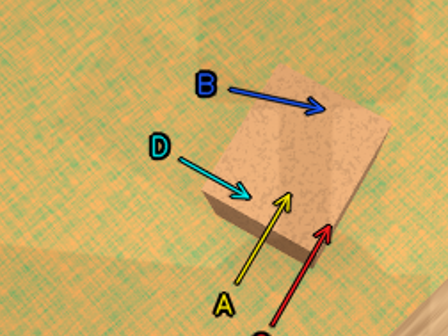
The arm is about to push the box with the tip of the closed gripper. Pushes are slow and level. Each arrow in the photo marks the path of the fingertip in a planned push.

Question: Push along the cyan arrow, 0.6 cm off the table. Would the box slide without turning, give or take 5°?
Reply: No
